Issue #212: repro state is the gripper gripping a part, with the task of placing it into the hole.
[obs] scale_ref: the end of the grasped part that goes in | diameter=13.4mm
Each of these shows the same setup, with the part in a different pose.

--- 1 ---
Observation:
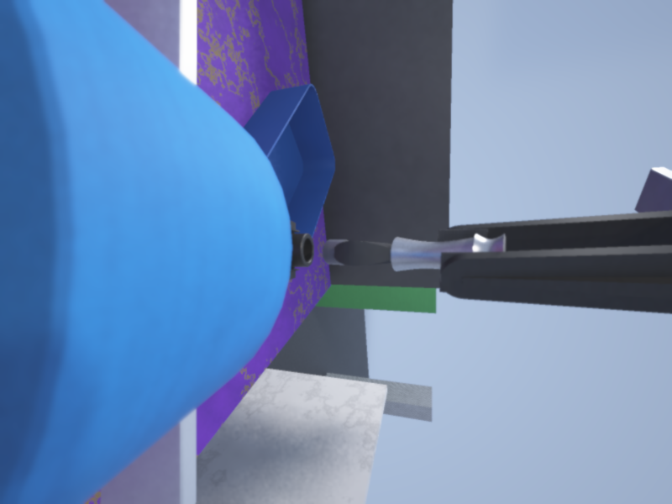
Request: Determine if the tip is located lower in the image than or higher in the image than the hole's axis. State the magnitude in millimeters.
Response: Lower, 1 mm

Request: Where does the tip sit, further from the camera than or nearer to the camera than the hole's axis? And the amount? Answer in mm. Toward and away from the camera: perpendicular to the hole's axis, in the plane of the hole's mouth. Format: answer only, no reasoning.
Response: Nearer, 1 mm

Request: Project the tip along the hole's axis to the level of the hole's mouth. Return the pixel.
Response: x=307, y=251

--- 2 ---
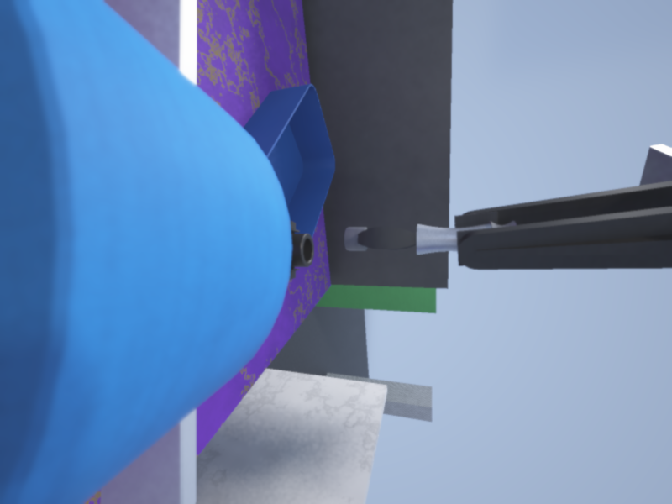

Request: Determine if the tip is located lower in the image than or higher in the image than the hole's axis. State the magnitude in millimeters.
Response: Higher, 6 mm

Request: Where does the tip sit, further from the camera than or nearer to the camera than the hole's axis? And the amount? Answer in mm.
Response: Further, 10 mm

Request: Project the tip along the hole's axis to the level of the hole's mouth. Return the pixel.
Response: x=314, y=239

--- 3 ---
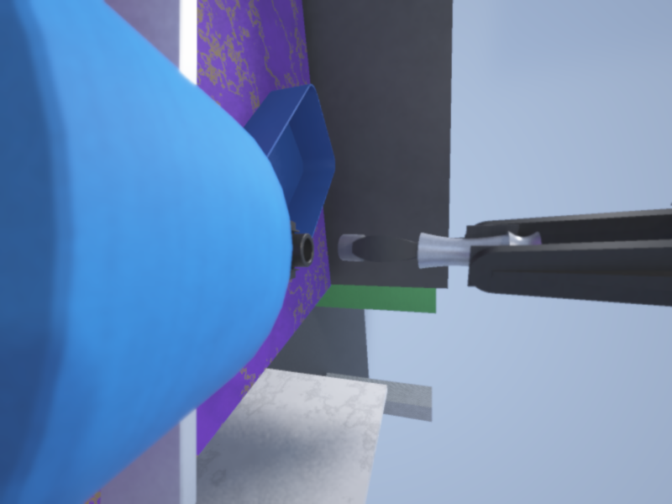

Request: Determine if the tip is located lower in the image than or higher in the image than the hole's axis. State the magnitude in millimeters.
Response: Higher, 2 mm

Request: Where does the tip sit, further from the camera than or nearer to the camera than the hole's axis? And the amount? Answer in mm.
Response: Nearer, 9 mm

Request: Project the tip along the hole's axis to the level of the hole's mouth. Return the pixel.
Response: x=301, y=247
